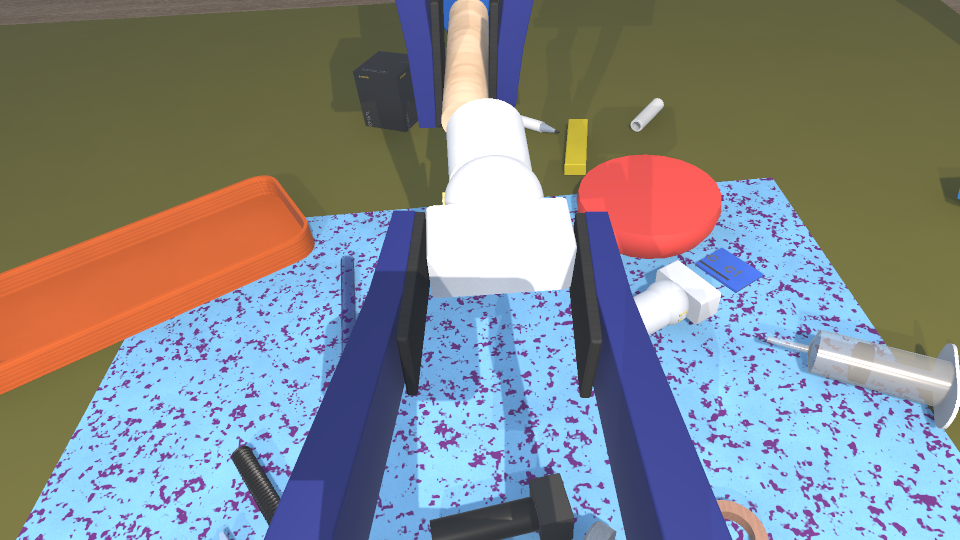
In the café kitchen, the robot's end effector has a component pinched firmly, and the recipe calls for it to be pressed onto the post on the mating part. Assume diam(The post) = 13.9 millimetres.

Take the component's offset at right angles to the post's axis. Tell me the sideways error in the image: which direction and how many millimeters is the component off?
Right, 5.9 mm
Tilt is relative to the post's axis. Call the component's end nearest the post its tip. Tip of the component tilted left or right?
Left
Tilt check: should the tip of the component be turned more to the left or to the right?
right
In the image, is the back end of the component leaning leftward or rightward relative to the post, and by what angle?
Rightward, 4°
